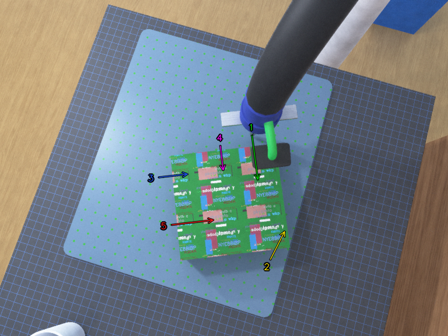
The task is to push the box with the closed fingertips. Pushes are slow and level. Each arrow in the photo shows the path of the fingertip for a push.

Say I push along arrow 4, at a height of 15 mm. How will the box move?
It slides along with almost no turn.
